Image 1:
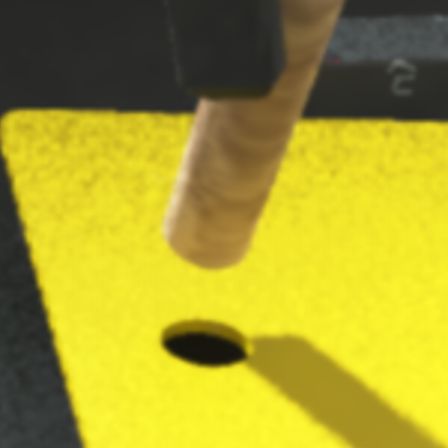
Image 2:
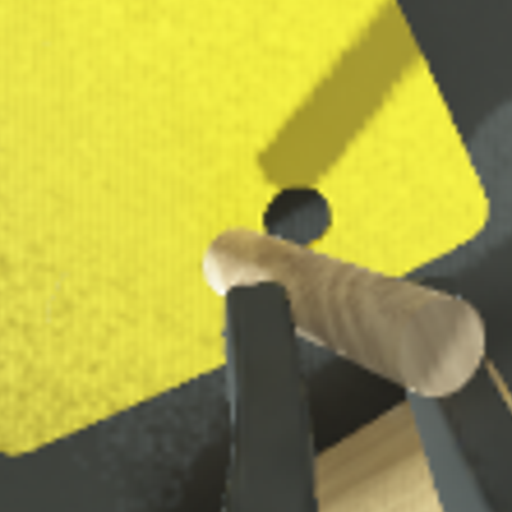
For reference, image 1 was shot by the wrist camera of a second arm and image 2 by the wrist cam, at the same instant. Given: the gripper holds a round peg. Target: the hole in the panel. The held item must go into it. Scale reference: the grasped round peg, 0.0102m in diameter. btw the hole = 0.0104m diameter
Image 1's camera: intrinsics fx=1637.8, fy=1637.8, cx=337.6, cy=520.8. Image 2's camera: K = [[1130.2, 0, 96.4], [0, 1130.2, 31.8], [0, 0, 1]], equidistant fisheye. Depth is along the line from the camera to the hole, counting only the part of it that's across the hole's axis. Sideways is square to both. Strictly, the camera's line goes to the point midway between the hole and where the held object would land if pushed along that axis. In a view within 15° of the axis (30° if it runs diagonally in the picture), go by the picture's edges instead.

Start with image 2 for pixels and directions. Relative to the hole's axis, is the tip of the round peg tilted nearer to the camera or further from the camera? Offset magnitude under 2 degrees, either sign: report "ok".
further
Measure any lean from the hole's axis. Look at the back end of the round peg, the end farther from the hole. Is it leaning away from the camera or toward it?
Toward it
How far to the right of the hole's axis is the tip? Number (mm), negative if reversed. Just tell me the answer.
-10.3
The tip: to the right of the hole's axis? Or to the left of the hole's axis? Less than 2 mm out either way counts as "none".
left
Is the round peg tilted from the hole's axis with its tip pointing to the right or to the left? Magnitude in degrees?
left, 19.6 degrees
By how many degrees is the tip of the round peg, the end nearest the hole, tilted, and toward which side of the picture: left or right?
19.6° to the left
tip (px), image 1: x=206, y=235
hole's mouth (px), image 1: x=205, y=342
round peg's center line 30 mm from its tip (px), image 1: x=276, y=33
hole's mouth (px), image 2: x=297, y=219
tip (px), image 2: x=237, y=262
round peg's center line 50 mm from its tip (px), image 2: x=423, y=339
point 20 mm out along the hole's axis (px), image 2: x=320, y=271
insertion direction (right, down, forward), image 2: [0.02, -0.19, 0.98]
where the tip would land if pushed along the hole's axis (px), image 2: x=232, y=242
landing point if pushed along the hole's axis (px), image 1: x=199, y=296
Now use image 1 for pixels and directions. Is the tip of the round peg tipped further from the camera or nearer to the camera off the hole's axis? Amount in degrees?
further, 18.8 degrees
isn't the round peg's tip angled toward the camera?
no
